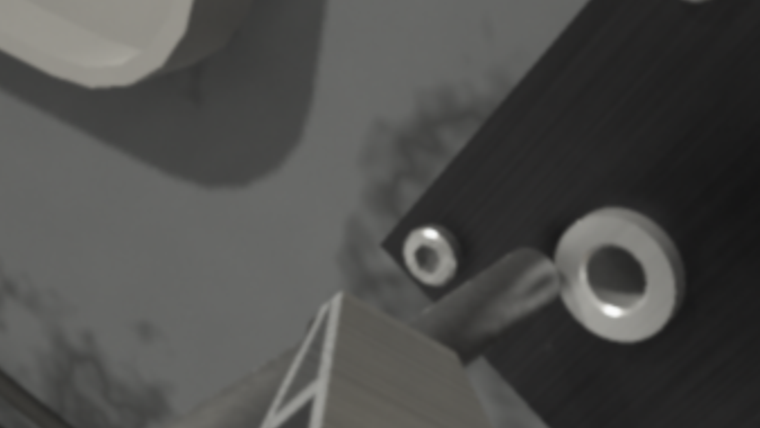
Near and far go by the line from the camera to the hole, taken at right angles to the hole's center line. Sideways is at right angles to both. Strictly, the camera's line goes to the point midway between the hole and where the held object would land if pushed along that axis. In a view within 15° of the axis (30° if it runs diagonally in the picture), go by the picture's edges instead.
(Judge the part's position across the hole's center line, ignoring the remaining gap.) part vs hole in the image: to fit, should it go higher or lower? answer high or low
low
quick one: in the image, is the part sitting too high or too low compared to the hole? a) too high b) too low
a
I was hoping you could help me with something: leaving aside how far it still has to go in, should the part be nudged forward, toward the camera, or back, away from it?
forward
